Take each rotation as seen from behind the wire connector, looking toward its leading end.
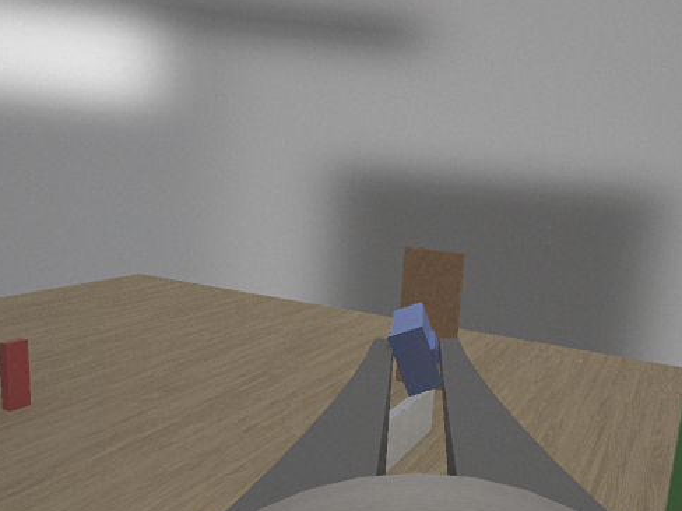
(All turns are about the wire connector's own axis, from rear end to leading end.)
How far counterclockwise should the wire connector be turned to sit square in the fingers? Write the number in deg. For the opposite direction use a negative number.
-18.6
